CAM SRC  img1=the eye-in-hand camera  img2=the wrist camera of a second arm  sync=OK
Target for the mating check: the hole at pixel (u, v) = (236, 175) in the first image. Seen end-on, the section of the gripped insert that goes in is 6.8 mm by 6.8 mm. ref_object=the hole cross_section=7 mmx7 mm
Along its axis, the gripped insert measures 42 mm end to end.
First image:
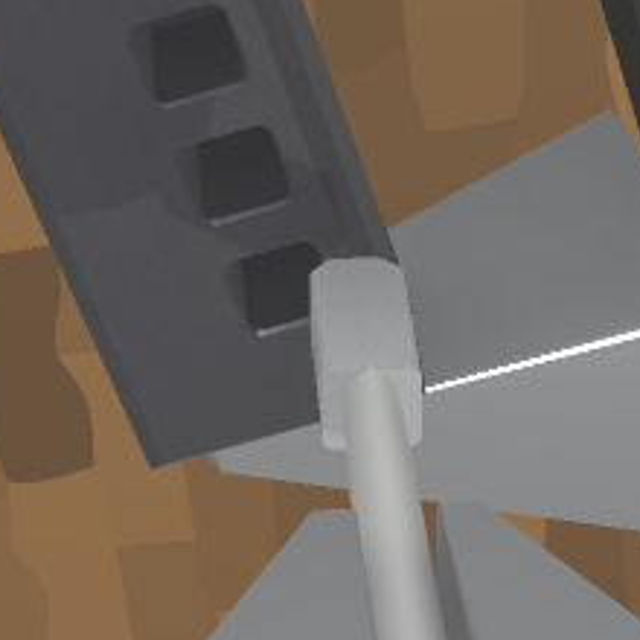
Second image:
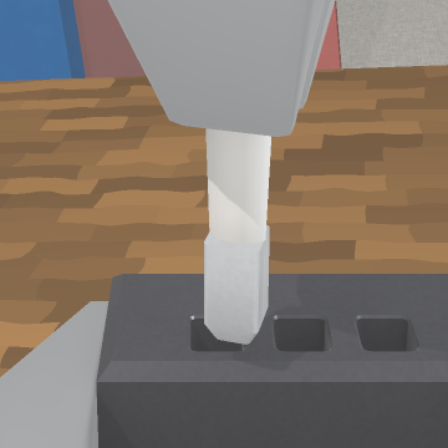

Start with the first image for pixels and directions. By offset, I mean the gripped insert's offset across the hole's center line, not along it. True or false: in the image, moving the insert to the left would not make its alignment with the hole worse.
True
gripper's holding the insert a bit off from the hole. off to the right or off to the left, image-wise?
to the right
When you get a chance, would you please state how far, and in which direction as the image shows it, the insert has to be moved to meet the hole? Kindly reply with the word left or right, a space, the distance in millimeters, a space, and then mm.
left 7.5 mm
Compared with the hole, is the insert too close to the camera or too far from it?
Too far
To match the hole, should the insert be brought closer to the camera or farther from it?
Closer
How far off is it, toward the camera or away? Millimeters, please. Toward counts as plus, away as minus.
-7.4 mm
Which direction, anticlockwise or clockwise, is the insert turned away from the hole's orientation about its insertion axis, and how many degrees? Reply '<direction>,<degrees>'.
clockwise,16.1
